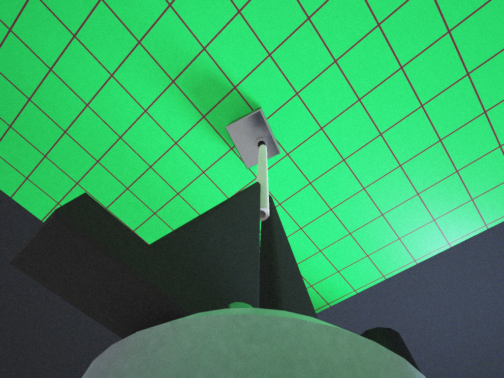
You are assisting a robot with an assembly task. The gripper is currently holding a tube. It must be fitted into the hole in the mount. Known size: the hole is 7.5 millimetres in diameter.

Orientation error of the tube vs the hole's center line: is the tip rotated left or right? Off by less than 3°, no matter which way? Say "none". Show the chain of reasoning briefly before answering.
Tip at (263, 148)
50 mm back along its center line: (262, 164)
If it were straight, that would be at (262, 164)
The difference has a component of 0.0 px left
At about 1.36 px/mm, that's 0.0 / 1.36 = 0.0 mm
Its tail end leans asin(0.0 / 50) = 0° that way
Final answer: none
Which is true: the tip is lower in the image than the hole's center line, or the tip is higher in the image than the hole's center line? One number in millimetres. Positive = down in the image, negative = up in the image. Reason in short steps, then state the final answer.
Tip at (263, 148), hole at (261, 144)
Gap along the axis ≈ 1.2 mm
Pushed straight in, it lands at (263, 147)
Its miss has a component of 3.3 px down in the image
Scale that way ≈ 1.06 px/mm
Offset = 3.3 / 1.06 = 3.1 mm
Final answer: 3.1
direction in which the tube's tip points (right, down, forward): [0.05, -0.40, 0.92]
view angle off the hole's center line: 12°
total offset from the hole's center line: 3.4 mm
